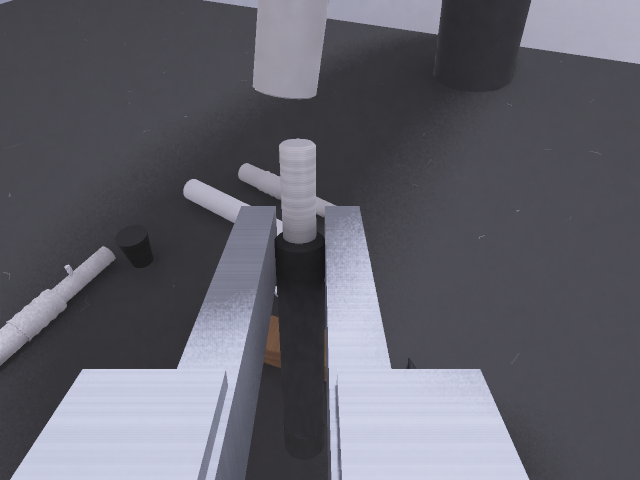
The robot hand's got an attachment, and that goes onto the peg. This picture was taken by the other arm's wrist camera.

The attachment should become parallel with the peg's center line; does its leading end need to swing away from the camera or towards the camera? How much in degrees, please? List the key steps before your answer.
If it were straight, the attachment would be seen about 81° from end-on
It's seen about 78° from end-on
Its tail end leans 81 - 78 = 3° towards the camera, so its leading end points away from the camera
=> Towards, 3°
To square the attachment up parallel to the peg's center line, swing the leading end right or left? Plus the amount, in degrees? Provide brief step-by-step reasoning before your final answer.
Leading end at (284, 90)
10 mm back along its center line: (289, 40)
If it were straight, that would be at (282, 40)
The difference has a component of 6.7 px right
At about 4.9 px/mm, that's 6.7 / 4.9 = 1.4 mm
Its tail end leans asin(1.4 / 10) = 8° that way, so its leading end points left
=> Right, 8°
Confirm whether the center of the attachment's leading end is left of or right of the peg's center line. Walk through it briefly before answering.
Leading end at (284, 90), peg at (297, 142)
Gap along the axis ≈ 11.0 mm
Pushed straight on, it lands at (286, 141)
Its miss has a component of 10.9 px left
Scale that way ≈ 4.44 px/mm
Offset = 10.9 / 4.44 = 2.5 mm
=> Left
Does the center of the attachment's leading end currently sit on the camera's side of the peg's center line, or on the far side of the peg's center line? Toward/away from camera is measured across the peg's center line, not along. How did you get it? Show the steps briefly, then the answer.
Leading end at (284, 90), peg at (297, 142)
Gap along the axis ≈ 11.0 mm
Pushed straight on, it lands at (286, 141)
Its miss has a component of 1.6 px away from the camera
Scale that way ≈ 1.18 px/mm
Offset = 1.6 / 1.18 = 1.4 mm
=> Far side
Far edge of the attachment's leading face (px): (285, 84)
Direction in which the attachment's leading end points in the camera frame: [-0.14, 0.85, 0.50]
